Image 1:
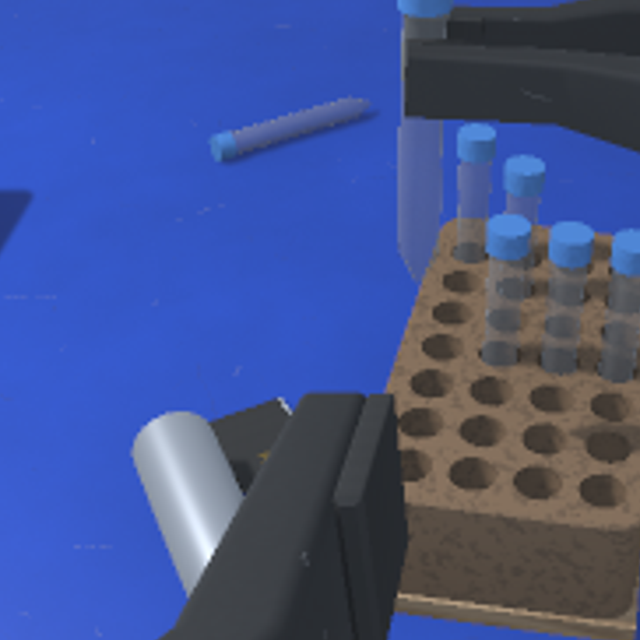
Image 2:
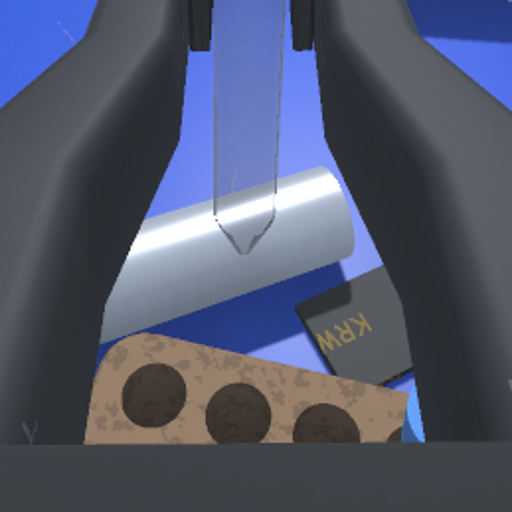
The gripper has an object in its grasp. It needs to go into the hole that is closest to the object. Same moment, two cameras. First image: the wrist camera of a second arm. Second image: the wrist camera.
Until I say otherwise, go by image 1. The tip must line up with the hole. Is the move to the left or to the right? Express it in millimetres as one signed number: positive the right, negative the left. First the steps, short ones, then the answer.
Tip at (418, 280), hole at (420, 422)
Gap along the axis ≈ 39.5 mm
Pushed straight in, it lands at (417, 421)
Its miss has a component of 3.4 px to the left
Scale that way ≈ 4.33 px/mm
Offset = 3.4 / 4.33 = 0.8 mm
Answer: 0.8
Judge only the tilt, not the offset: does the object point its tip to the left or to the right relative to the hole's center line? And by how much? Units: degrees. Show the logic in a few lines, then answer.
Tip at (418, 280)
50 mm back along its center line: (423, 62)
If it were straight, that would be at (424, 62)
The difference has a component of 0.8 px to the left
At about 5.35 px/mm, that's 0.8 / 5.35 = 0.1 mm
Its rear end leans asin(0.1 / 50) = 0° that way
Answer: 0°
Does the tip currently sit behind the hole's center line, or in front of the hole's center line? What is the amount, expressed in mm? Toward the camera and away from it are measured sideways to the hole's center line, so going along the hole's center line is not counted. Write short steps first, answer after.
Image 1: tip at (418, 280), hole at (420, 422)
Image 2: tip at (243, 248), hole at (238, 415)
Let g be the gap along the axis, d the offset away from image 1's camera, and s the offset to the right in image 1
s ≈ -0.8 mm
In image 1 it looks 29.8 mm out along the axis: 0.75 g + 0.66 d = 29.8
In image 2 it looks 0.4 mm across the axis (right is positive): 1.0 d - 0.04 s = 0.4
Solving: g = 39.4 mm, d = 0.4 mm
Answer: 0.4 mm behind
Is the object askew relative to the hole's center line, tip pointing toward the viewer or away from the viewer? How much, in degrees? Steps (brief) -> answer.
If it were straight, the object would be seen about 55° from end-on
It's seen about 56° from end-on
Its rear end leans 56 - 55 = 1° away from the viewer, so its tip points toward the viewer
Answer: 1° toward
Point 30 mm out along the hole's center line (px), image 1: (421, 317)
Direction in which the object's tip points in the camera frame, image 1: [-0.10, 0.73, 0.67]
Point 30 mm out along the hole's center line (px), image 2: (240, 297)
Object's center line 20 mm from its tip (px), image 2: (246, 143)
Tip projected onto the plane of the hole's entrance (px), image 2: (240, 410)
